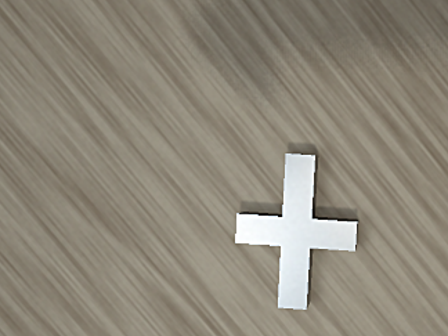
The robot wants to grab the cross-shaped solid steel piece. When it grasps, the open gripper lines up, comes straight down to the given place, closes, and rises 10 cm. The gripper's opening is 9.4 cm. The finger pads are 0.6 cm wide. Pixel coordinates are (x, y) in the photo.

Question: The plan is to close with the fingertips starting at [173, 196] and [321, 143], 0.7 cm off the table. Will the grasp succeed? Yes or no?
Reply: No
